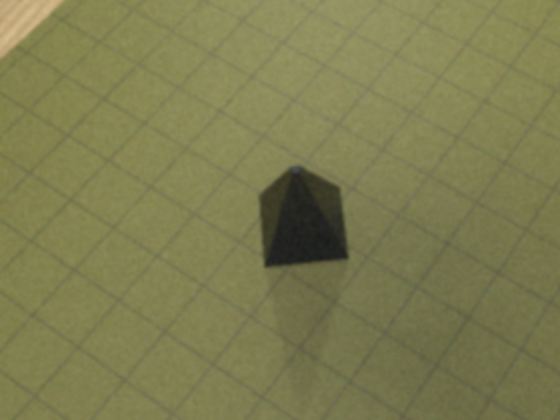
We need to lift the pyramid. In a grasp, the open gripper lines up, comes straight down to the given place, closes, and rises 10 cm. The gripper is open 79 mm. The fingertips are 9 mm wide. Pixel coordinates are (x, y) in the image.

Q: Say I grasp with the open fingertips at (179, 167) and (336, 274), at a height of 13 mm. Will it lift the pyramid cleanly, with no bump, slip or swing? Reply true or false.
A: false
